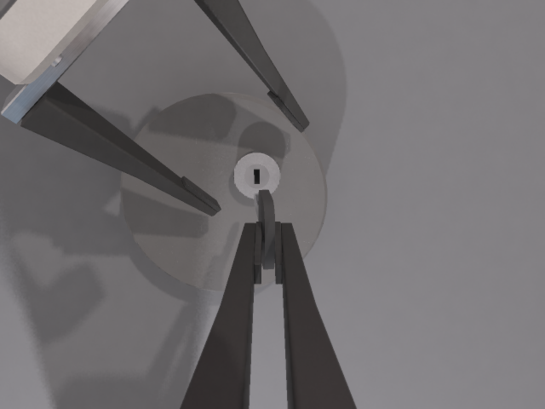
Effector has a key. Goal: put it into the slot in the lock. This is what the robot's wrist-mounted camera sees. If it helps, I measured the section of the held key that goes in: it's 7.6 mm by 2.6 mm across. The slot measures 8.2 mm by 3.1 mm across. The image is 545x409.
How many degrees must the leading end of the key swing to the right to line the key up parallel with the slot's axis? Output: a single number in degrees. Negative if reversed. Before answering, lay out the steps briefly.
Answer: Leading end at x=256, y=196
50 mm back along its center line: x=267, y=232
If it were straight, that would be at x=252, y=233
The difference has a component of 15.0 px to the right
At about 2.72 px/mm, that's 15.0 / 2.72 = 5.5 mm
Its tail end leans asin(5.5 / 50) = 6° that way, so its leading end points to the left
Answer: 6
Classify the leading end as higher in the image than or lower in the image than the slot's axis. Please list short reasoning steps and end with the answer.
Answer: Leading end at x=256, y=196, slot at x=256, y=176
Gap along the axis ≈ 19.9 mm
Pushed straight in, it lands at x=257, y=186
Its miss has a component of 9.7 px toward the bottom of the picture
Scale that way ≈ 1.8 px/mm
Offset = 9.7 / 1.8 = 5.4 mm
Answer: lower
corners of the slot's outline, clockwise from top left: x=253, y=169, x=259, y=169, x=259, y=183, x=254, y=183
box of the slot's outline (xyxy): [253, 169, 259, 183]
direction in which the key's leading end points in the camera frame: [-0.11, -0.29, 0.95]
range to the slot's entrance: 20.5 cm
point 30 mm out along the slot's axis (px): x=254, y=191
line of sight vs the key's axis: 16°
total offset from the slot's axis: 5.4 mm
